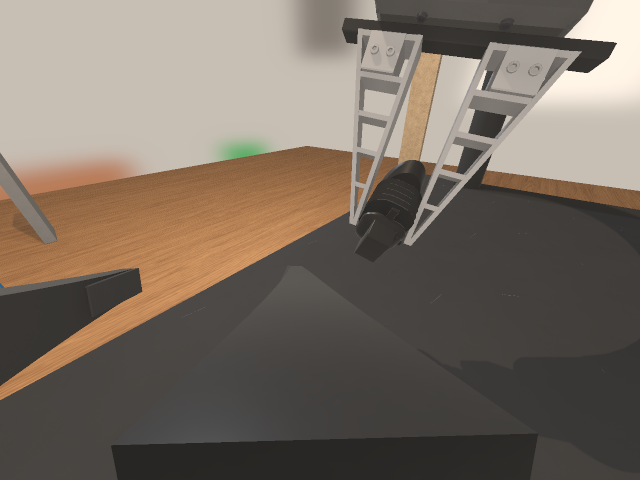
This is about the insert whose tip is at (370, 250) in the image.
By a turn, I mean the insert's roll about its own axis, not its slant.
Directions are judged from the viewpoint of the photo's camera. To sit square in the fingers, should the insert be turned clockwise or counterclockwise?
counterclockwise
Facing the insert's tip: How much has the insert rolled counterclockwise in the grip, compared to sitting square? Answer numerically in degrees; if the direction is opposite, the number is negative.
-13
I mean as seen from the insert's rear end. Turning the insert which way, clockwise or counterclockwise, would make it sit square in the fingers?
clockwise
